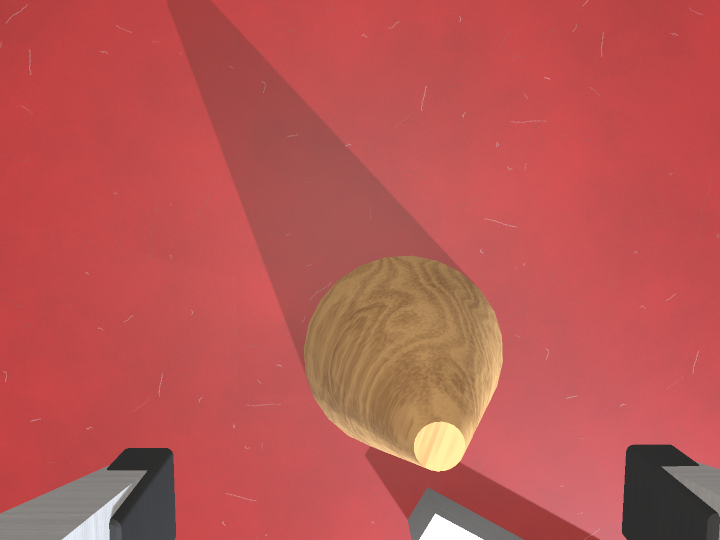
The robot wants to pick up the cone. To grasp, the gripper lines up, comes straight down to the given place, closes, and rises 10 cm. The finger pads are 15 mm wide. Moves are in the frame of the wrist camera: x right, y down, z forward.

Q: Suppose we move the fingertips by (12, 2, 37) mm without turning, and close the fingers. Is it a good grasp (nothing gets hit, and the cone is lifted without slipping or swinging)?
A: Yes.

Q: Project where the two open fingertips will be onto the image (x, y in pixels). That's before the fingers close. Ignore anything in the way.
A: (271, 442) and (601, 440)

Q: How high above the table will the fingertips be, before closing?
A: 82 mm

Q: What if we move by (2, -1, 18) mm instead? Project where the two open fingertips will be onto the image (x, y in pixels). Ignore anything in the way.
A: (211, 457) and (594, 454)

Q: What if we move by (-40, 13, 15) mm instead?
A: (9, 527) and (402, 523)

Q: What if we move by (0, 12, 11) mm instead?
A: (192, 530) and (598, 526)
